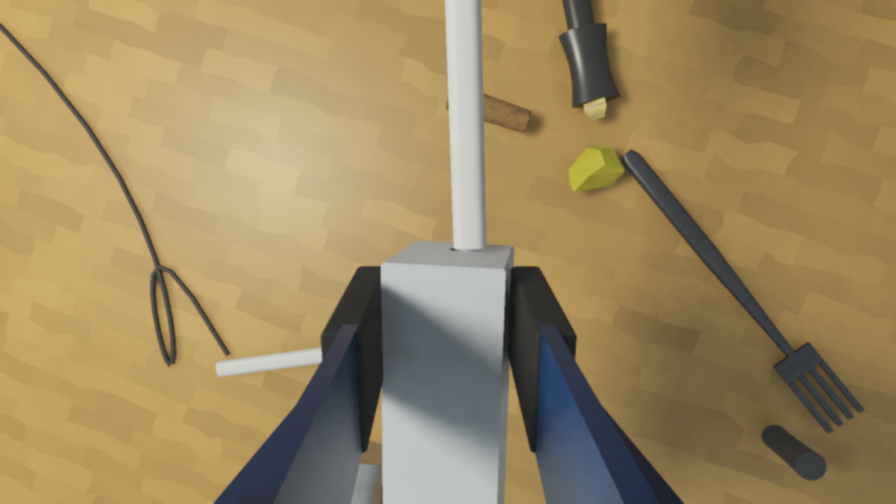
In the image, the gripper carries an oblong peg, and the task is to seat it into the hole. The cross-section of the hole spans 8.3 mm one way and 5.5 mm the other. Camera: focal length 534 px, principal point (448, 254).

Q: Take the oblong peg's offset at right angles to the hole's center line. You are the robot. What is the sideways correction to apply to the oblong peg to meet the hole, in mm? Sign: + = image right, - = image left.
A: -1.1 mm
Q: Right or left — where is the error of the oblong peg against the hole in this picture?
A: Right
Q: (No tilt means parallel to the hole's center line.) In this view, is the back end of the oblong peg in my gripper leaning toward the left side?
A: Yes
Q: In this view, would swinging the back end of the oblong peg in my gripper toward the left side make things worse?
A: Yes
